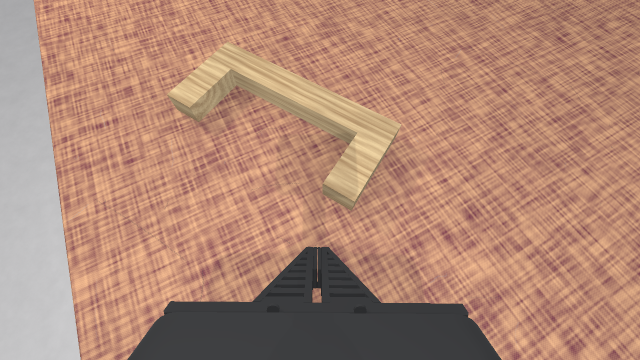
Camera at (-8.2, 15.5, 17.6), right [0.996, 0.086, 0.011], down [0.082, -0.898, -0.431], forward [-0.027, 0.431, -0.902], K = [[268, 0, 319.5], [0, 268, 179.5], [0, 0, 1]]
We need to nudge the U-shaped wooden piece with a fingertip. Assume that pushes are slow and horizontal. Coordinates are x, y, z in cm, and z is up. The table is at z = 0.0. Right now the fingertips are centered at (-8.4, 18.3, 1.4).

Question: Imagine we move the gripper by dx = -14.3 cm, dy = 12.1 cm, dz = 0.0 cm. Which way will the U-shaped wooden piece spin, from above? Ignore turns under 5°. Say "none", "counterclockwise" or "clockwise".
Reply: none
